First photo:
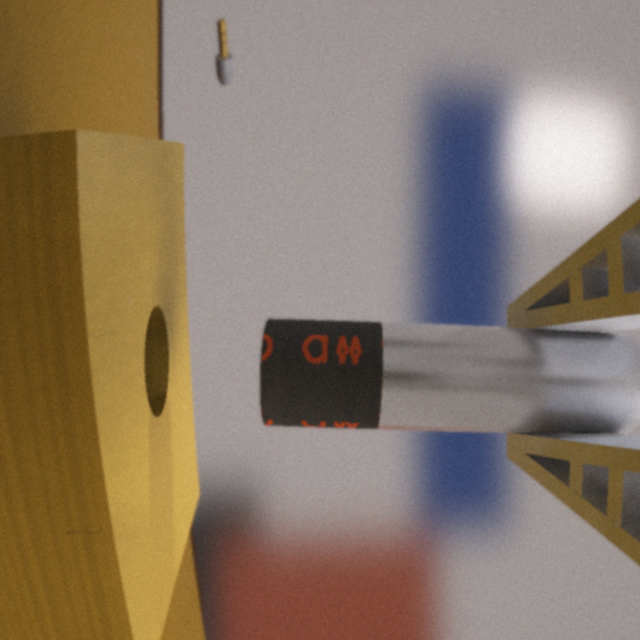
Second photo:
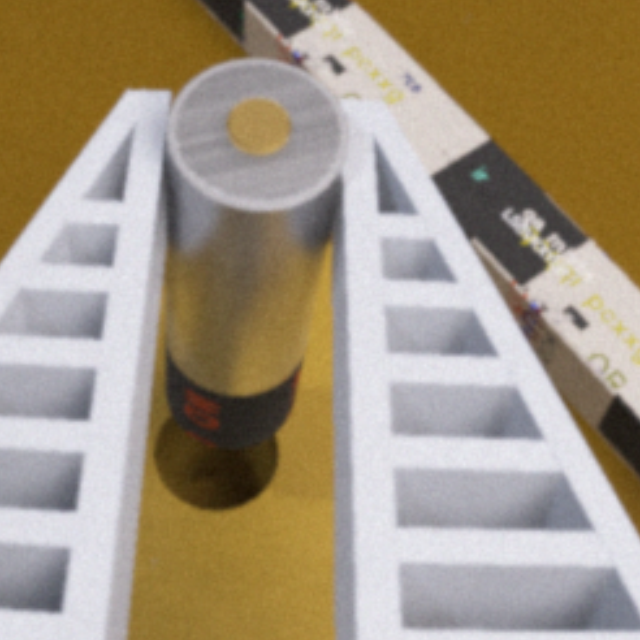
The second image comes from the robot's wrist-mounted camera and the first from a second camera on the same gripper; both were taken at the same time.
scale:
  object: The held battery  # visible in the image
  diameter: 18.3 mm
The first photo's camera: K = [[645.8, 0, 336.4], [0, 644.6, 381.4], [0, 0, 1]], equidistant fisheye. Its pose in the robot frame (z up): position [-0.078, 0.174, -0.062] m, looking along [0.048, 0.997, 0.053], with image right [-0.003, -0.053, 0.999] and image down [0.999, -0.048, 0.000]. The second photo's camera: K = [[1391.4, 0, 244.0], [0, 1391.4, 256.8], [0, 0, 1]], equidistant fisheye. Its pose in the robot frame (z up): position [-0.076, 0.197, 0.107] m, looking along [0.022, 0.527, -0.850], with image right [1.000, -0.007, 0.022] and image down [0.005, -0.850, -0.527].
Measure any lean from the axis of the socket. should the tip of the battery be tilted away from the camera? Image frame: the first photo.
no
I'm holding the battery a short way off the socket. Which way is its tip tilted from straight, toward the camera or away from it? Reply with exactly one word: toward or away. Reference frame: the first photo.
away
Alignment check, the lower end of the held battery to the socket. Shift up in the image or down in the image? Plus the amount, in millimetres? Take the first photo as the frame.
up, 1.8 mm
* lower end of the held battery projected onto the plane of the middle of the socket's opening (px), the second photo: (228, 442)
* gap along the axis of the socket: 18.3 mm
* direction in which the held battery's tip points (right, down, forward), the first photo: [-1.00, -0.03, 0.00]
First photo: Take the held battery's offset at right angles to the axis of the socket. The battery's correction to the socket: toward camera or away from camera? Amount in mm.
Toward camera, 1.7 mm.
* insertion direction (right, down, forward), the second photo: [-0.02, 0.53, 0.85]
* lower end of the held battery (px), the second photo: (230, 389)
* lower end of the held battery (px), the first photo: (265, 371)
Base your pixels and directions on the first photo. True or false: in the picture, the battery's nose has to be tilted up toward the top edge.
False
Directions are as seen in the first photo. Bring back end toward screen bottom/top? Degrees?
Toward screen top, 2°
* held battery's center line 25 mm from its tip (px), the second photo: (238, 310)
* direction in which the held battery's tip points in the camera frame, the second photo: [-0.05, 0.48, 0.88]
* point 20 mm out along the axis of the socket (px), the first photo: (274, 361)
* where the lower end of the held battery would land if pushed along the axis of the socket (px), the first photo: (159, 372)
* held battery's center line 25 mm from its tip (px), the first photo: (412, 376)
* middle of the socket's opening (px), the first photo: (157, 361)
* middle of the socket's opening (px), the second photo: (216, 452)
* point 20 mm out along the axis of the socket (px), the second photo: (217, 394)
